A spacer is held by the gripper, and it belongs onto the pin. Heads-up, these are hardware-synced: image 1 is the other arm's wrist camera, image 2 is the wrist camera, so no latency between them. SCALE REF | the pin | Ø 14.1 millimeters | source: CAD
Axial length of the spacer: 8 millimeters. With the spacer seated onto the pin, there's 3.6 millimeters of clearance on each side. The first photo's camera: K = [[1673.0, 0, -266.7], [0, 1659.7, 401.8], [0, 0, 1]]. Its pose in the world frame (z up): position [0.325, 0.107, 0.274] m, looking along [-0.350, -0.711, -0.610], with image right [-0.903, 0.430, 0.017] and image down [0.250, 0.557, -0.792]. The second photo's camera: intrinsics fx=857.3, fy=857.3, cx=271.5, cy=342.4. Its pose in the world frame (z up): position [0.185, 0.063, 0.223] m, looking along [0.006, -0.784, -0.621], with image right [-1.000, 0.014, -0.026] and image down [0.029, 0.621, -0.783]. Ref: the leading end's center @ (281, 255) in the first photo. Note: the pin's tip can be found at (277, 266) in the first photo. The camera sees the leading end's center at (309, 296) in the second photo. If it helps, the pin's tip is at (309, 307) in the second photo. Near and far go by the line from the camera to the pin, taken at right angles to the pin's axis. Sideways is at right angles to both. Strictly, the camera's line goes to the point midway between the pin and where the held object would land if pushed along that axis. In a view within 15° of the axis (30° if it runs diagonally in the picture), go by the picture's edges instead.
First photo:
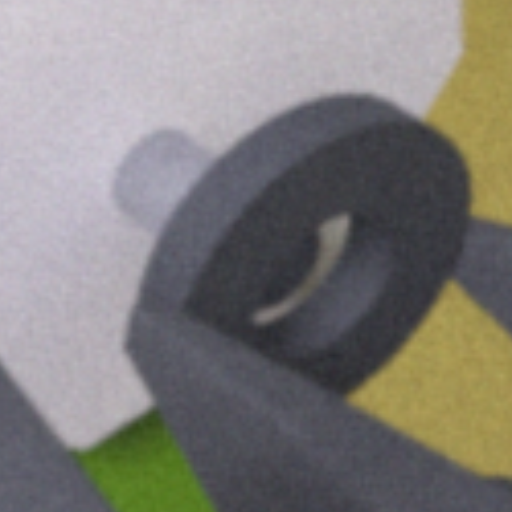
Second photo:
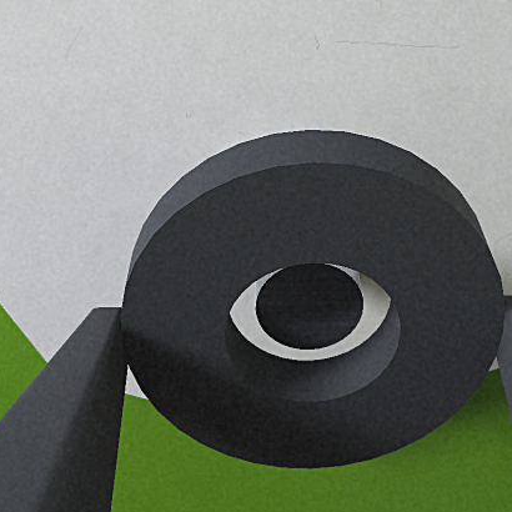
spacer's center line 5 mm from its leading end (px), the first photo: (307, 274)
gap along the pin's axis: 0.0 cm
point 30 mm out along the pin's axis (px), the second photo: (323, 479)
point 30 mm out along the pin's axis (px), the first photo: (446, 392)
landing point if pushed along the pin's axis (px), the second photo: (309, 296)
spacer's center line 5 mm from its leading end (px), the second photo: (311, 320)
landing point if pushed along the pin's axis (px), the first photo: (280, 254)
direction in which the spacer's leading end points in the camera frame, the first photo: [-0.43, -0.56, 0.71]
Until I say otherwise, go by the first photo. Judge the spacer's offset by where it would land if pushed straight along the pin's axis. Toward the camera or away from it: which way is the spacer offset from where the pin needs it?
Toward
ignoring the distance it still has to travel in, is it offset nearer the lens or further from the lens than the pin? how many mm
nearer the lens, 1 mm
